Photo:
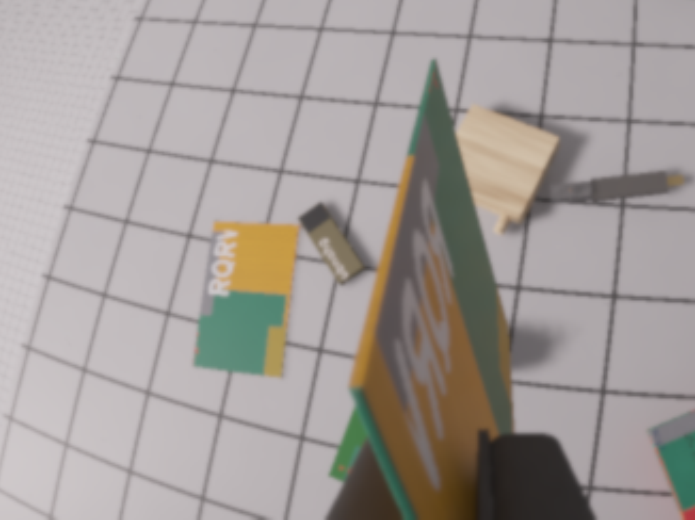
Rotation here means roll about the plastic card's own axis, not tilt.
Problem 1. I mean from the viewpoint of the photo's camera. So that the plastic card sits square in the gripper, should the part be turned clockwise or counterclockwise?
Clockwise
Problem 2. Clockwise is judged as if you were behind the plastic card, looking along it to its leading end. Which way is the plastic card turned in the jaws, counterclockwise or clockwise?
Counterclockwise
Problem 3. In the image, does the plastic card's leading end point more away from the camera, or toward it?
Away
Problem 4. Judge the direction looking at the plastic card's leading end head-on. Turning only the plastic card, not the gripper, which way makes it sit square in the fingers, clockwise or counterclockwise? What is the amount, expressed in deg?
Counterclockwise, 14°
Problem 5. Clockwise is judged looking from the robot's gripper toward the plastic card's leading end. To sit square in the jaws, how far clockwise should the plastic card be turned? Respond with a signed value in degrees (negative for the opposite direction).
14
